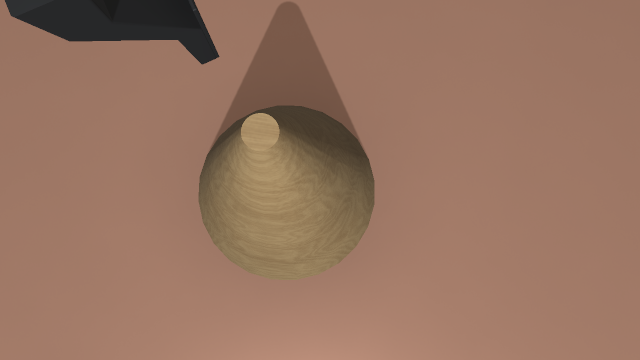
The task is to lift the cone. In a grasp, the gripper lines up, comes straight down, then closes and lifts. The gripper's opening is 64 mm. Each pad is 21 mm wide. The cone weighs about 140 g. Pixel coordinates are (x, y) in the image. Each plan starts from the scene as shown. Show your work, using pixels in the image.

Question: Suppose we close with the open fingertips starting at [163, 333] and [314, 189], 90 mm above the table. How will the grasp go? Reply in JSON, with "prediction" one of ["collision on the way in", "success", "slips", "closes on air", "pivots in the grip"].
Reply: Way in: a finger hits the cone at [288, 153].
Answer: {"prediction": "collision on the way in"}

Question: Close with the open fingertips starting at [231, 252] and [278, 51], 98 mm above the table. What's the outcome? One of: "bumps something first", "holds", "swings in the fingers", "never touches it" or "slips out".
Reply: Way in: clear.
The fingers overlap it by 21 mm from their tips.
Width at the pads: 22 mm
Once gripped, the pads press on it about 15° from head-on.
Weight: about 140 g
Center of mass: [281, 179], 2 mm horizontally from the middle of where it's gripped
The pads can hold that.
Answer: holds

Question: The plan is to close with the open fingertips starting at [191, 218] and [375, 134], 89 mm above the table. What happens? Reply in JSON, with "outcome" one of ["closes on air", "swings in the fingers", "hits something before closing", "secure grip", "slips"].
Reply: Way in: clear.
The fingers overlap it by 30 mm from their tips.
Width at the pads: 28 mm
Once gripped, the pads press on it about 15° from head-on.
Weight: about 140 g
Center of mass: [281, 179], 5 mm horizontally from the middle of where it's gripped
The pads can hold that.
Answer: {"outcome": "secure grip"}

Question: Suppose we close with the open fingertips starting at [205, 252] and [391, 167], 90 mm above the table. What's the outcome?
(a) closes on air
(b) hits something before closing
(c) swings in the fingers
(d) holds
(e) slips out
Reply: Way in: clear.
The fingers overlap it by 13 mm from their tips.
They meet a corner or a slope.
That's too steep for friction to hold.
Answer: e

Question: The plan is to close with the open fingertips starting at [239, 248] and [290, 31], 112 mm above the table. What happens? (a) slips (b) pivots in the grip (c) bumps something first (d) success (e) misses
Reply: Way in: clear.
The fingers overlap it by 7 mm from their tips.
Width at the pads: 14 mm
Once gripped, the pads press on it about 15° from head-on.
Weight: about 140 g
Center of mass: [281, 179], 0 mm horizontally from the middle of where it's gripped
The pads can hold that.
Answer: d
